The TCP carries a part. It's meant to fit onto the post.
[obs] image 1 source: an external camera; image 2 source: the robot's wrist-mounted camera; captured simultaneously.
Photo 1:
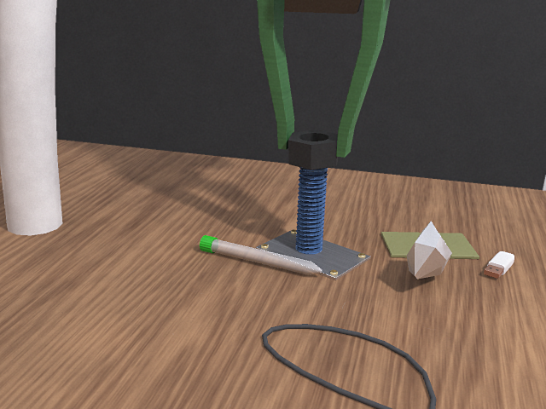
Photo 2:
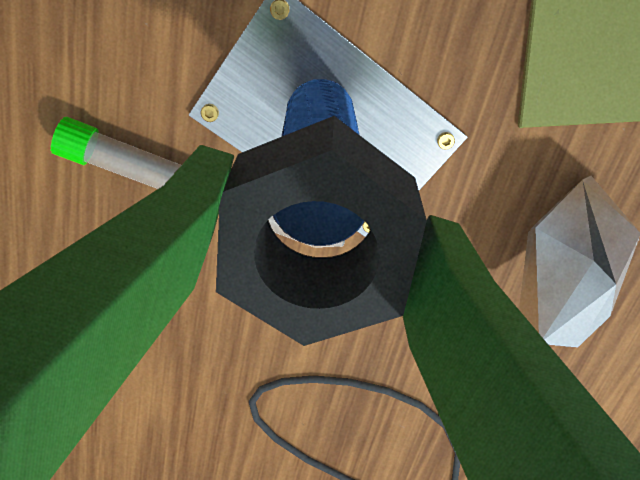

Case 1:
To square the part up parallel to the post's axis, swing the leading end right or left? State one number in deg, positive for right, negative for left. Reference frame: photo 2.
-2
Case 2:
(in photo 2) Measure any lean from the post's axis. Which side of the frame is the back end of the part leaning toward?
Left
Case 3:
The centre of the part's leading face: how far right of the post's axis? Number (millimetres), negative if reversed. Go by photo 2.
0
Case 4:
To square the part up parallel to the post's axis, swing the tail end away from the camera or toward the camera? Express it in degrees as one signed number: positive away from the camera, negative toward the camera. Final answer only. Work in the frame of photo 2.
-1
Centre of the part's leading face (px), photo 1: [313, 161]
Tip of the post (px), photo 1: [313, 165]
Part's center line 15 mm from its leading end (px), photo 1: [314, 143]
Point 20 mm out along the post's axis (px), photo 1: [314, 141]
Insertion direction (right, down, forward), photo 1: [-0.03, 0.93, 0.36]
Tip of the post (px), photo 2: [320, 203]
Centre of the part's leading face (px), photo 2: [320, 210]
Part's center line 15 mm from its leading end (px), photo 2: [317, 244]
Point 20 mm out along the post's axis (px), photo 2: [320, 246]
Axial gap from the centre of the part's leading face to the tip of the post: 4 mm
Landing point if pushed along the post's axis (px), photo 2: [320, 203]
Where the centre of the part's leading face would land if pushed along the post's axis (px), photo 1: [313, 165]
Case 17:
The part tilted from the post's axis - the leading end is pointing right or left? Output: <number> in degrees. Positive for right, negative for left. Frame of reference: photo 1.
+2
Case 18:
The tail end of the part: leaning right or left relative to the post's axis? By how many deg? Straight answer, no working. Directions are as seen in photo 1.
2° left
